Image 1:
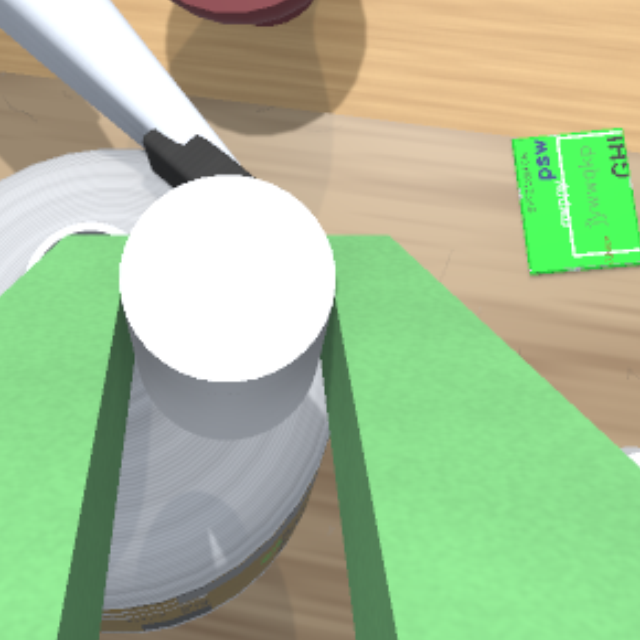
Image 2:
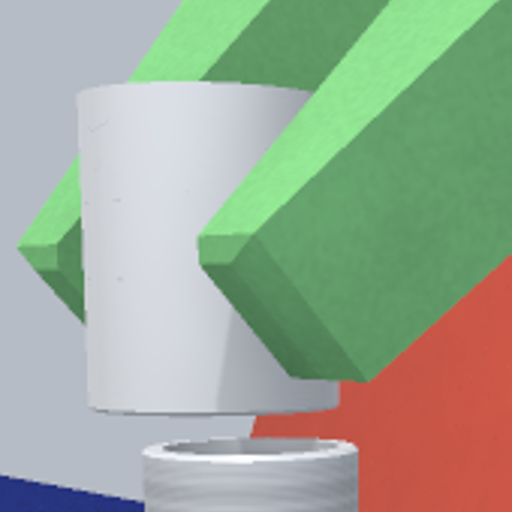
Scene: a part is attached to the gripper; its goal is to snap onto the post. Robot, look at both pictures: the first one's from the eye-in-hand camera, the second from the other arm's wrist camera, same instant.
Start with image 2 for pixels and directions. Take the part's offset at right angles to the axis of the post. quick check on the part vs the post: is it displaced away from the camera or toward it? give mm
away from the camera, 17.8 mm

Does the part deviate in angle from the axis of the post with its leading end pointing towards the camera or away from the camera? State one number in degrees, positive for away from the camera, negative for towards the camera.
0
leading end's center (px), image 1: [227, 347]
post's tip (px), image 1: [87, 281]
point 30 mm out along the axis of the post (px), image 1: [55, 175]
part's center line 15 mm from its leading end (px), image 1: [227, 305]
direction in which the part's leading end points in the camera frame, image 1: [-0.01, 0.48, 0.88]
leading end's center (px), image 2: [216, 407]
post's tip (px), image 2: [251, 446]
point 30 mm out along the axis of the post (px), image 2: [241, 5]
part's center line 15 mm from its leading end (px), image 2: [211, 221]
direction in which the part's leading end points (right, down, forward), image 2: [0.00, 0.99, 0.13]
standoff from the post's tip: 1.6 mm
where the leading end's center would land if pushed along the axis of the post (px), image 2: [216, 426]
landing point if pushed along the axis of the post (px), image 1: [227, 351]
